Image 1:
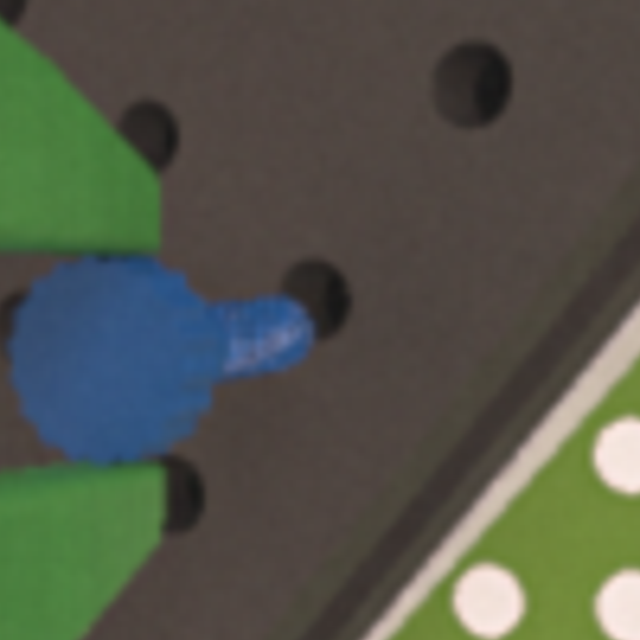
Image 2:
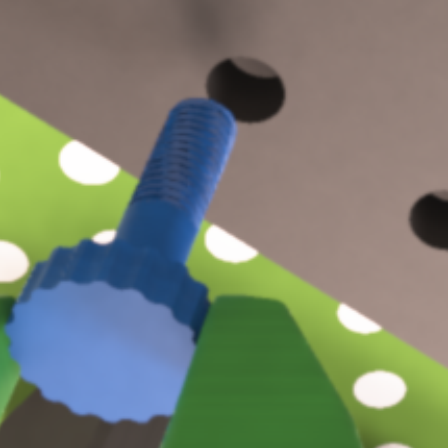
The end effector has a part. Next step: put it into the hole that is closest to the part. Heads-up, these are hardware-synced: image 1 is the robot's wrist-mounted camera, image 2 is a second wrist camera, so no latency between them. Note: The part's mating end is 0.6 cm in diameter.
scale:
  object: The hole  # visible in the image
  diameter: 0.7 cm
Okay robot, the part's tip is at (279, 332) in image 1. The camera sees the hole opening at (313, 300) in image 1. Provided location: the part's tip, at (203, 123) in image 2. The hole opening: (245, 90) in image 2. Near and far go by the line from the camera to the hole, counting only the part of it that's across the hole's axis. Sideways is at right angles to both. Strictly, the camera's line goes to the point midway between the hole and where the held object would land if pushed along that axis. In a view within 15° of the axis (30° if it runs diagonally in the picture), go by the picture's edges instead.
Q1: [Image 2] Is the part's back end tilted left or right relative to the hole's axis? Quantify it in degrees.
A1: left, 1°

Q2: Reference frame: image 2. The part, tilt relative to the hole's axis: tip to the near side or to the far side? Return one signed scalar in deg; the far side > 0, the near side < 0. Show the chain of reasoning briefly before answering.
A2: Tip at (203, 123)
20 mm back along its center line: (134, 285)
If it were straight, that would be at (144, 271)
The difference has a component of 16.9 px to the far side
At about 10.15 px/mm, that's 16.9 / 10.15 = 1.7 mm
Its back end leans asin(1.7 / 20) = 5° that way, so its tip points to the near side
Answer: -5
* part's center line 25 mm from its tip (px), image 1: (111, 358)
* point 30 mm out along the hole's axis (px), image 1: (93, 304)
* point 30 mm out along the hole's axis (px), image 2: (162, 313)
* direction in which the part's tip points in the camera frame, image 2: [0.05, -0.59, 0.81]
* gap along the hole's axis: 5.3 mm
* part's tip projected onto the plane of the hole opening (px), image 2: (216, 89)
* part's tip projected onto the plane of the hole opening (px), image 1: (313, 331)
